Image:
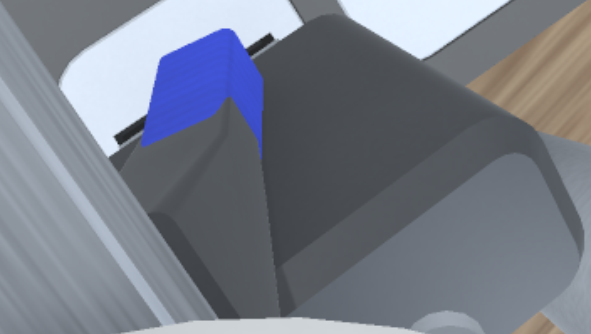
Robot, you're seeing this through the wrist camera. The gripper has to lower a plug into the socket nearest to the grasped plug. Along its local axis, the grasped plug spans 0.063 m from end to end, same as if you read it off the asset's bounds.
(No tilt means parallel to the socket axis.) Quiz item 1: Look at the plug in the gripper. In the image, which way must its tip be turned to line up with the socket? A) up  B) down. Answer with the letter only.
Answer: B
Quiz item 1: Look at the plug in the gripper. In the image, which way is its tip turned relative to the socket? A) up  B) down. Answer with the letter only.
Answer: A
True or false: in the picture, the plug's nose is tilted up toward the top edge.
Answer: True
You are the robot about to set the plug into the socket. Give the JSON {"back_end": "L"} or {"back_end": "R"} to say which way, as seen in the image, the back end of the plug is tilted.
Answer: {"back_end": "R"}
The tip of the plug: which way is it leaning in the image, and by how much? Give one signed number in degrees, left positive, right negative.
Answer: 8°
